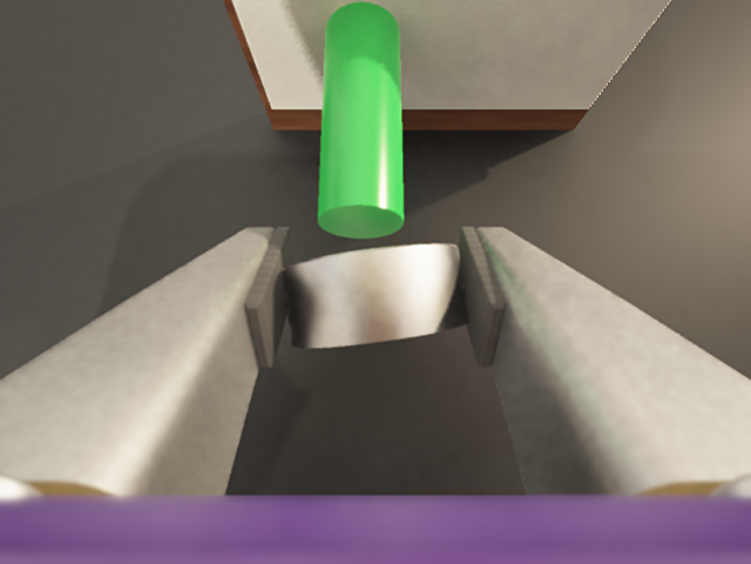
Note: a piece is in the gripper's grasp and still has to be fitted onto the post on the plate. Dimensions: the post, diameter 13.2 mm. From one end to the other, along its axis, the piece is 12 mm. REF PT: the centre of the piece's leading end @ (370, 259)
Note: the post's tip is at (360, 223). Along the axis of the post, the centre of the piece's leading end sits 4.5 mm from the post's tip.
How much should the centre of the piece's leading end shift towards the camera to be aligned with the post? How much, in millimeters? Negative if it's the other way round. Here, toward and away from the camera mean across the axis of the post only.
4
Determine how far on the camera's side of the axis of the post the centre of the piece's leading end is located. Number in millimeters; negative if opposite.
-4
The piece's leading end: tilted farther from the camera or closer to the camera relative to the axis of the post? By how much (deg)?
Closer, 12 deg
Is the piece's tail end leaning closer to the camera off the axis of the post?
No
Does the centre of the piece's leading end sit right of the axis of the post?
Yes
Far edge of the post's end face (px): (361, 238)
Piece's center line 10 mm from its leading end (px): (378, 321)
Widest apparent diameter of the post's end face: 85 px
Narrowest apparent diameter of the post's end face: 34 px
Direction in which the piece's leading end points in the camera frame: [-0.13, -0.99, 0.05]
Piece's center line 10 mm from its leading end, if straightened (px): (370, 320)
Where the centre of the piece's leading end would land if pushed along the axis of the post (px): (370, 233)
